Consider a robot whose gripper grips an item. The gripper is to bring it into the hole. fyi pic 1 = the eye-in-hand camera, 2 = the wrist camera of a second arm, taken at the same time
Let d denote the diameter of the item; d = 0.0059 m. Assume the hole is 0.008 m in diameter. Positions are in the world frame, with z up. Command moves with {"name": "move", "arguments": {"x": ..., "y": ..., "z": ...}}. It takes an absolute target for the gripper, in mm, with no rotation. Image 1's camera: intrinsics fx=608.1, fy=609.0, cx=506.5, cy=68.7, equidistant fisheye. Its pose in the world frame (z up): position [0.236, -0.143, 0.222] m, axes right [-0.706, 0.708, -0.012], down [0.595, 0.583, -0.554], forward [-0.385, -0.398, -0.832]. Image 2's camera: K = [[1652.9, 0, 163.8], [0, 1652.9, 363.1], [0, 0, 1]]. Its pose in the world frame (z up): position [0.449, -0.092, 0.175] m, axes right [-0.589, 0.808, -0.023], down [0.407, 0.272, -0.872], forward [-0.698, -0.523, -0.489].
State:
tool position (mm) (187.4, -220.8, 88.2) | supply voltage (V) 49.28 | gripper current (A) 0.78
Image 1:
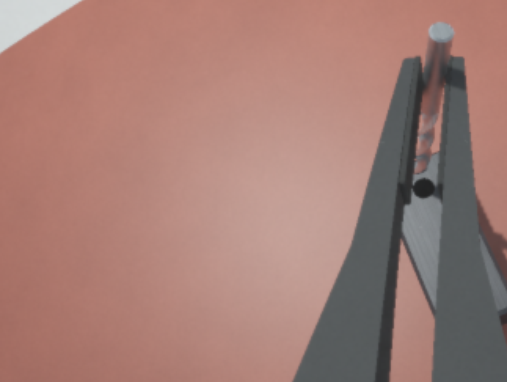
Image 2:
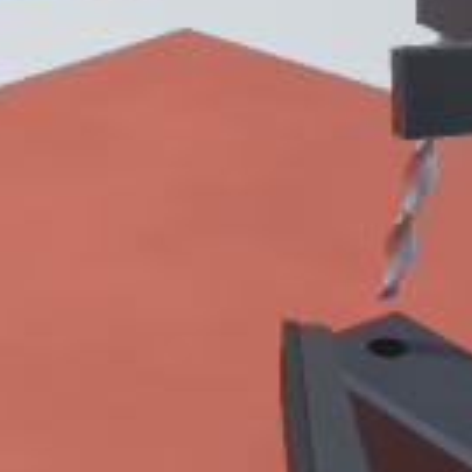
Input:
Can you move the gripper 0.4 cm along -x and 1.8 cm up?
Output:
{"name": "move", "arguments": {"x": 183.4, "y": -220.8, "z": 106.2}}
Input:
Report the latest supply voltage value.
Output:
49.28 V
